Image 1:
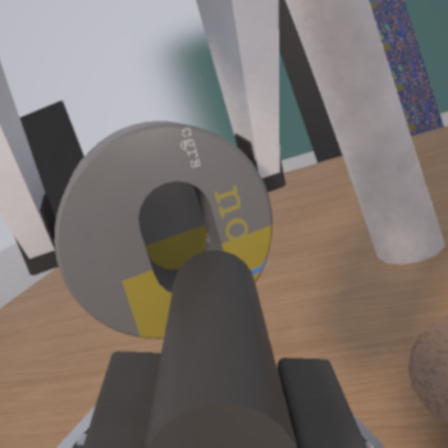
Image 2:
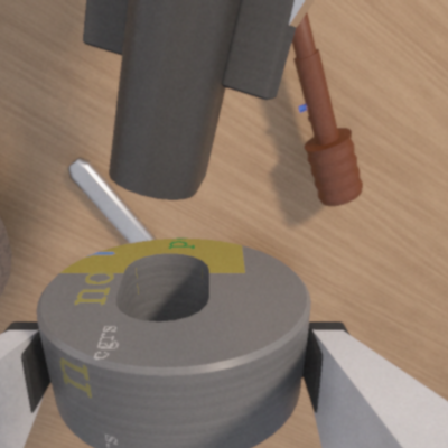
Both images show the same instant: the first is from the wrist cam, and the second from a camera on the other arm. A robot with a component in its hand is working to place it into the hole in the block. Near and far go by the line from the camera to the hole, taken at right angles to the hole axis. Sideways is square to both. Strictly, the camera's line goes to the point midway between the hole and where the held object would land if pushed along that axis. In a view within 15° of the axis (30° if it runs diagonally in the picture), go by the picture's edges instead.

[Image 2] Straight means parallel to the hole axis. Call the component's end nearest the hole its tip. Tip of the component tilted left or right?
Left
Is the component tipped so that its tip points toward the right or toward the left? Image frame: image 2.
Its tip points toward the left.
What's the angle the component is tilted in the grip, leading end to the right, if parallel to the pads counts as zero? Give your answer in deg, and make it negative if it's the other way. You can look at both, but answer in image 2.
-1
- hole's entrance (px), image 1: (182, 239)
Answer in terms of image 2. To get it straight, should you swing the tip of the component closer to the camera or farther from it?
closer
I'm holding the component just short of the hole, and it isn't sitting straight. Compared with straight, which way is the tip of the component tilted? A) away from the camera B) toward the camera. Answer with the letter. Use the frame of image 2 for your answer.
A
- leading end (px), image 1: (218, 316)
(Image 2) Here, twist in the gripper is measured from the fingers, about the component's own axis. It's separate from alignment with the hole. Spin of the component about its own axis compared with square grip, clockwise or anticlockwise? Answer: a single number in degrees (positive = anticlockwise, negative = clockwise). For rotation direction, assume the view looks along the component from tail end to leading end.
+11
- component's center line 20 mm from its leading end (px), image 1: (220, 369)
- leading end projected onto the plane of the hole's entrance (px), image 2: (165, 259)
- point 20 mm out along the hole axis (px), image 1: (198, 264)
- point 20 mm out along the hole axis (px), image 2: (159, 195)
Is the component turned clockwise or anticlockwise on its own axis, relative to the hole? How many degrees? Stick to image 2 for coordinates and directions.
clockwise, 9°
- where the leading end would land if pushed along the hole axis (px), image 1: (198, 281)
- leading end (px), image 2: (160, 172)
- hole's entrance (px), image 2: (164, 283)
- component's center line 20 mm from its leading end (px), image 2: (177, 75)
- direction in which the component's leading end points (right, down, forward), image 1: [-0.02, -0.10, 0.99]
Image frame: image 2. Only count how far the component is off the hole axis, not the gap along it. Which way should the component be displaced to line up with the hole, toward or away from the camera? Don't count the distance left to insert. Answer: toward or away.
toward
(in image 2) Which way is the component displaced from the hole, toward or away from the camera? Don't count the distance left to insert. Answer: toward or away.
away
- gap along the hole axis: 21 mm
